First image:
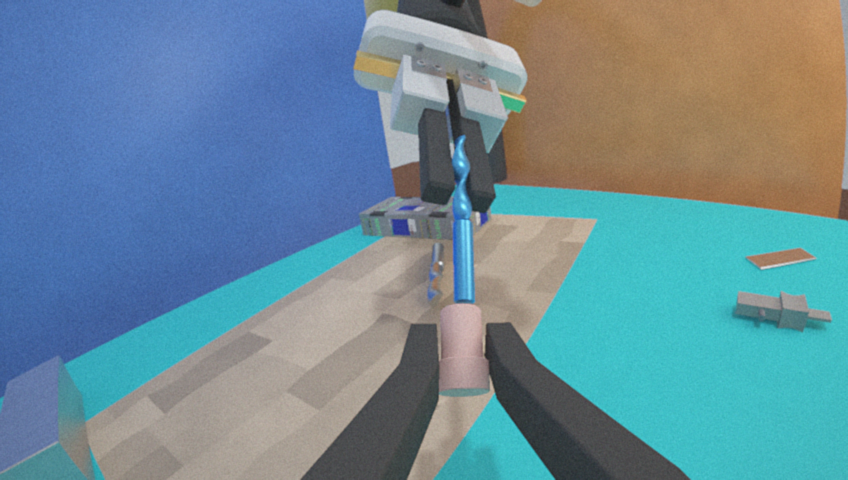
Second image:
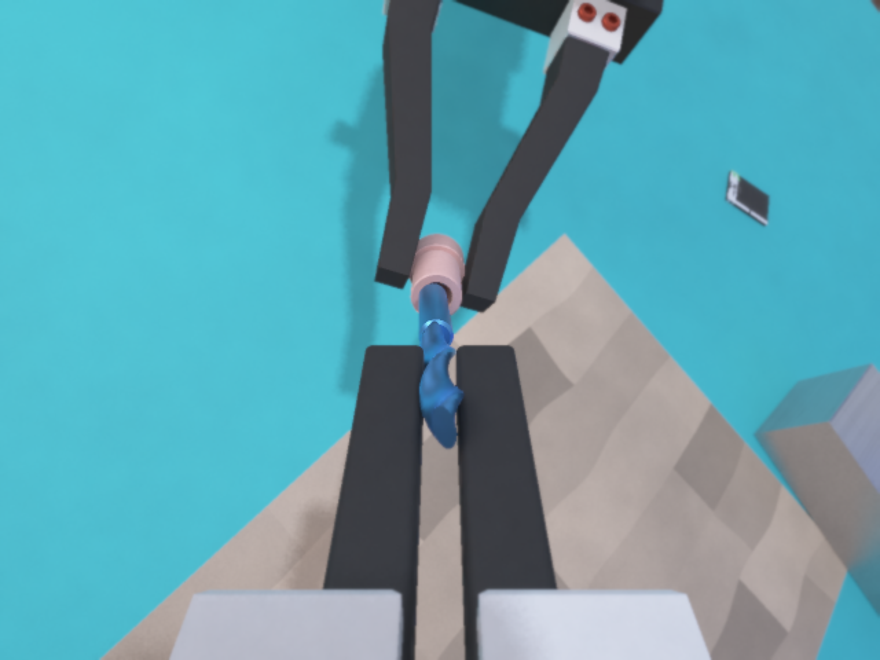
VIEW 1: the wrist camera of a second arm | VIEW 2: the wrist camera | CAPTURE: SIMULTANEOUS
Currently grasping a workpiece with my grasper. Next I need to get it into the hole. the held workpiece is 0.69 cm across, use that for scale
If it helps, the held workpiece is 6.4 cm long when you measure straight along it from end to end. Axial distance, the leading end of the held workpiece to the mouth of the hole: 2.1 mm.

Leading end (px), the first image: (464, 303)
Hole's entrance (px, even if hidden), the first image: (460, 310)
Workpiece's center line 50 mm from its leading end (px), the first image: (460, 169)
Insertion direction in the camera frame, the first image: [0.01, 0.86, -0.51]
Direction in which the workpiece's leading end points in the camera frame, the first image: [0.00, 0.93, -0.38]
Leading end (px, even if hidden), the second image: (432, 296)
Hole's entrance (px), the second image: (436, 297)
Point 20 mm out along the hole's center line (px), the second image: (436, 335)
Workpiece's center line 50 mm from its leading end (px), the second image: (440, 384)
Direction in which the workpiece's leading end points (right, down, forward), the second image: [-0.04, -0.34, 0.94]
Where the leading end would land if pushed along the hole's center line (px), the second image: (432, 293)
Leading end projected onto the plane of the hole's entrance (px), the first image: (464, 309)
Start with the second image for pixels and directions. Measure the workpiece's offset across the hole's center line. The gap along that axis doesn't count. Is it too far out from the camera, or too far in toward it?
Too far in toward the camera, 1.2 mm.
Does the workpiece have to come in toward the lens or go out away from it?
out
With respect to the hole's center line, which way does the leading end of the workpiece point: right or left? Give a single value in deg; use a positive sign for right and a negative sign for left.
-2
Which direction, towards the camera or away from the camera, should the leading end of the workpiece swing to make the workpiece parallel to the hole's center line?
Towards
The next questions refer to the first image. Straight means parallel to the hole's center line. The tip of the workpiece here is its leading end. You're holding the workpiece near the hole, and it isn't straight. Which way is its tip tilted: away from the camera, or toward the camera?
away
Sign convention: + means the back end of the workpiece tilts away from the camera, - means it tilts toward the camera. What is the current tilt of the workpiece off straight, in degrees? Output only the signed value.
-8
